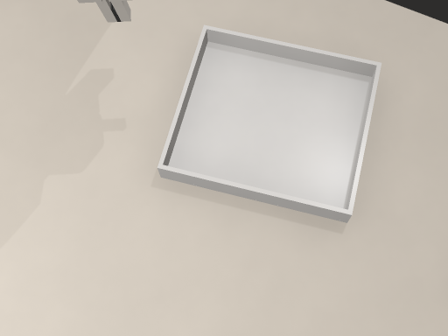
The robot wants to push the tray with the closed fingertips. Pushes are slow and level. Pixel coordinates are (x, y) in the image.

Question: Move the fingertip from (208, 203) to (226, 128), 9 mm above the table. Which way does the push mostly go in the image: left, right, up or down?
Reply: up

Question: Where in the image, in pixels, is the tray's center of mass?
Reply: (272, 122)

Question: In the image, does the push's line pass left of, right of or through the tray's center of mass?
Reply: Left of it

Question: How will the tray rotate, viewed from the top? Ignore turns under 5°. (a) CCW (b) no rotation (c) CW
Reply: c
